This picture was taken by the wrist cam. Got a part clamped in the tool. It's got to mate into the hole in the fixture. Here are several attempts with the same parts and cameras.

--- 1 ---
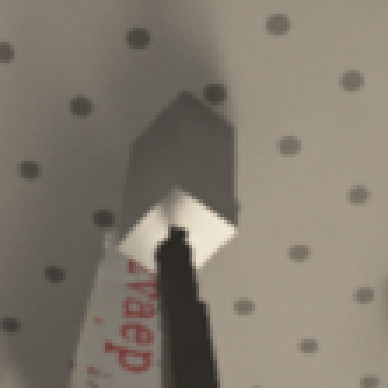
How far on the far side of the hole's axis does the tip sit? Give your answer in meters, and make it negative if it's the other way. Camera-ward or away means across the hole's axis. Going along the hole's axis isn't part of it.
-0.0022
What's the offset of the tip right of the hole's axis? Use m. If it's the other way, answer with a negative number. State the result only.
-0.0006
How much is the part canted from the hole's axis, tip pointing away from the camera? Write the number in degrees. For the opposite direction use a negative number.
6
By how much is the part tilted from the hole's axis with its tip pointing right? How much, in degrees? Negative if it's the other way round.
-5
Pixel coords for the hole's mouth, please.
[175, 239]

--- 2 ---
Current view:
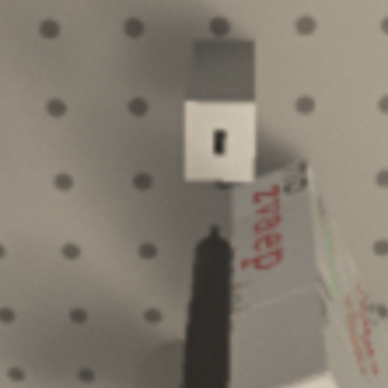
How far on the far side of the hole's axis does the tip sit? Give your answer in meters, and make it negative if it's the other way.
0.0026
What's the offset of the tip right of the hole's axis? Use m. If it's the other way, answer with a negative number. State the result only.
0.0002
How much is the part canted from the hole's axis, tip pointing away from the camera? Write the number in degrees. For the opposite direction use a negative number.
0
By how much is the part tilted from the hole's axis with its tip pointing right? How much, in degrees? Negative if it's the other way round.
0
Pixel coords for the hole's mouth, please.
[219, 142]

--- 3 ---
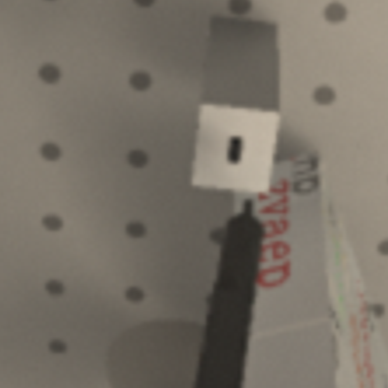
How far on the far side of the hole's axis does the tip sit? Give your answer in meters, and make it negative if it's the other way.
0.0036
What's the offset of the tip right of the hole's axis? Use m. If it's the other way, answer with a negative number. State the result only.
0.0023
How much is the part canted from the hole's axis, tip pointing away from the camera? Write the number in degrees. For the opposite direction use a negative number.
0
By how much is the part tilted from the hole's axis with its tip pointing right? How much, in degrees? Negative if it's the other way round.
5
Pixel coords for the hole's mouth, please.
[235, 149]

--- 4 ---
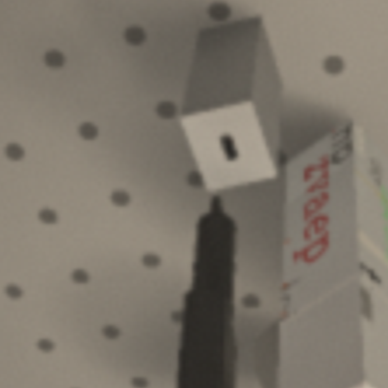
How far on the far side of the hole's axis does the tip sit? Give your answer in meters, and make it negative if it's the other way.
-0.0012
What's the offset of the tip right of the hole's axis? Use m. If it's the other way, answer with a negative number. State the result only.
-0.0005
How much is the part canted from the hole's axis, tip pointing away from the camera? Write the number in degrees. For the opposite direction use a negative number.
1
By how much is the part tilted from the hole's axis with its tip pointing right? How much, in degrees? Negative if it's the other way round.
-2
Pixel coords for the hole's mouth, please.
[228, 147]

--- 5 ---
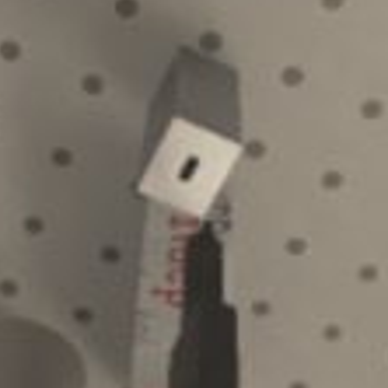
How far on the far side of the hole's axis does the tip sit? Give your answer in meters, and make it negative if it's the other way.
0.0021
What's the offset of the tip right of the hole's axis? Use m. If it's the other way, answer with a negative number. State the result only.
0.0025
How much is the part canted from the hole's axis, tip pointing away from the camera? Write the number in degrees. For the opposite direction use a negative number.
1
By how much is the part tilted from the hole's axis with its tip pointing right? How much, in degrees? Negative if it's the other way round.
0
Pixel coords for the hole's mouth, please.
[188, 169]

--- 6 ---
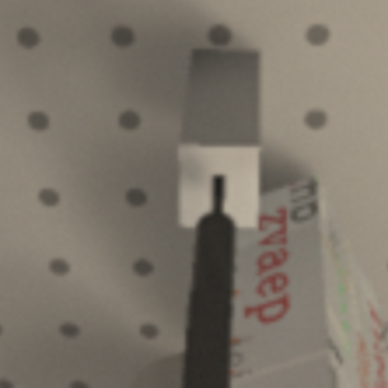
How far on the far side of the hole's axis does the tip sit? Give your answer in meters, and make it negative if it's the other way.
0.0000
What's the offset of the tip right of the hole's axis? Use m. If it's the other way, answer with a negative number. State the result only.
0.0000
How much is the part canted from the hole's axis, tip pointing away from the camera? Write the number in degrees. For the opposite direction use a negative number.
0
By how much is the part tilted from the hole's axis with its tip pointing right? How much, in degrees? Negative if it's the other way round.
0
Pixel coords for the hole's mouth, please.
[218, 187]
